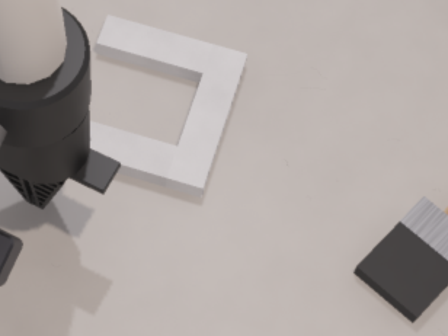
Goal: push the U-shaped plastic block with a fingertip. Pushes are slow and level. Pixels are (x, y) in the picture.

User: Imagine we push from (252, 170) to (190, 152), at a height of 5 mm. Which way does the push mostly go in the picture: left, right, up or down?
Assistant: left

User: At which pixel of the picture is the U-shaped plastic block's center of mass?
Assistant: (165, 107)

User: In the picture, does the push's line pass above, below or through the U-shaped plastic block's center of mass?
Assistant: Below it

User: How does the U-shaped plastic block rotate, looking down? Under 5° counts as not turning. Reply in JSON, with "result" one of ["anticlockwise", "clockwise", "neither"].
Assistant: {"result": "clockwise"}
